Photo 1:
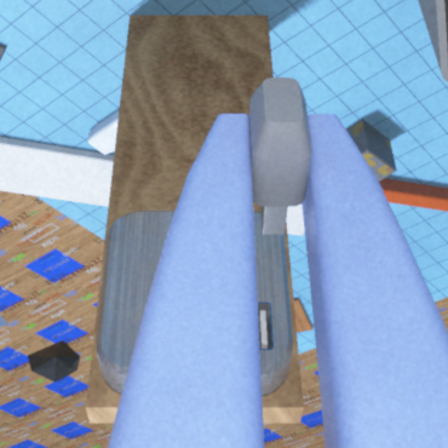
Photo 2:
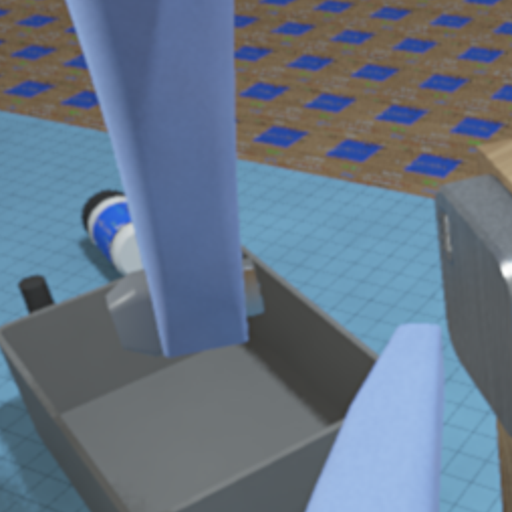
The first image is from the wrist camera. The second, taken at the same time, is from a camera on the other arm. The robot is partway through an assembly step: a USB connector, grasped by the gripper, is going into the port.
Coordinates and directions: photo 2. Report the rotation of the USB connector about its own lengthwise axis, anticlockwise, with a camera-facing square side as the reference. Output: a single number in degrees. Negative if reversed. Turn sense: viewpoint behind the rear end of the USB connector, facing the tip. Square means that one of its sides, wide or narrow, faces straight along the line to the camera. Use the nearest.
-31
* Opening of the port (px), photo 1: (260, 325)
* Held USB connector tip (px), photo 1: (271, 211)
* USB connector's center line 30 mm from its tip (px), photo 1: (282, 103)
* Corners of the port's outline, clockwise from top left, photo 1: (248, 303), (269, 303), (272, 348), (250, 348)
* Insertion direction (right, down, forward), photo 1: [0.00, 0.68, 0.73]
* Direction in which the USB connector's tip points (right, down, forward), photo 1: [0.00, 0.68, 0.73]
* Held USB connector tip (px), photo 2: (257, 284)
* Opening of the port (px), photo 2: (446, 236)
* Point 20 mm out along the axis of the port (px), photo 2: (364, 257)
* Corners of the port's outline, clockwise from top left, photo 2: (439, 207), (447, 216), (452, 264), (444, 254)
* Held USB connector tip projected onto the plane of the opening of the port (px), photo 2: (446, 236)
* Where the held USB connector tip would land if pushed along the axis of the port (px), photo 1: (260, 325)
